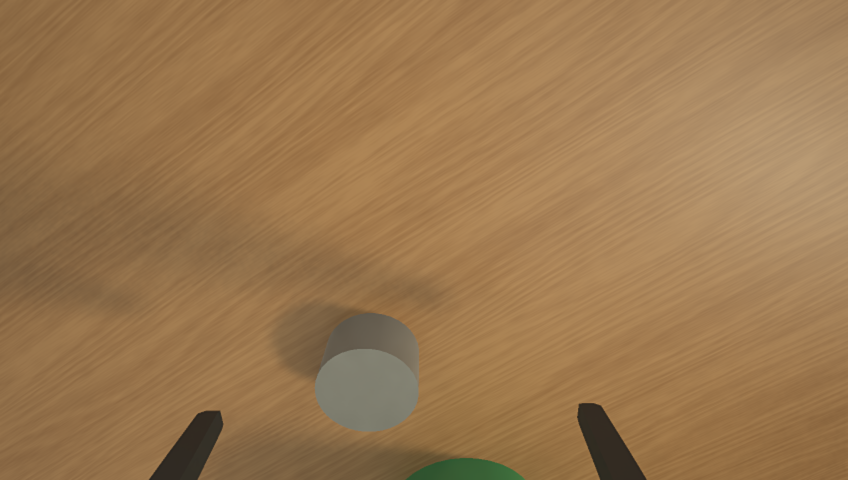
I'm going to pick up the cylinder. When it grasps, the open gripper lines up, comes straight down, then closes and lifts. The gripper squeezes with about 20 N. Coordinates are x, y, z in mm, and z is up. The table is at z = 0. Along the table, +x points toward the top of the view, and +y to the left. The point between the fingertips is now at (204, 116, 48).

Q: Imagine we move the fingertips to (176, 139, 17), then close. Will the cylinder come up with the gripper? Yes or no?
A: No

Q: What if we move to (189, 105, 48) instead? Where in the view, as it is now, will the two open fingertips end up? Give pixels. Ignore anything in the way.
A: (264, 455) and (606, 448)

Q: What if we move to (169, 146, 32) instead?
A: (171, 461) and (469, 455)
